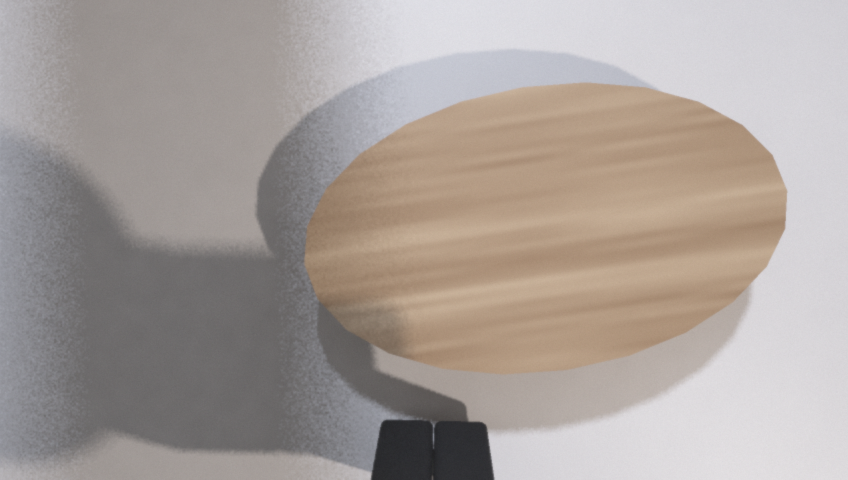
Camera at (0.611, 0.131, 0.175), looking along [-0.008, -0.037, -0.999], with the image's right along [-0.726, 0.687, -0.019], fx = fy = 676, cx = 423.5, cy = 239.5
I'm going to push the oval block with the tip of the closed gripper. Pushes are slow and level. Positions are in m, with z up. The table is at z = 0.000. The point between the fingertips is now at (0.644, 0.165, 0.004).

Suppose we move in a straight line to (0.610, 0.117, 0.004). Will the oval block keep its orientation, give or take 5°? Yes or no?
No
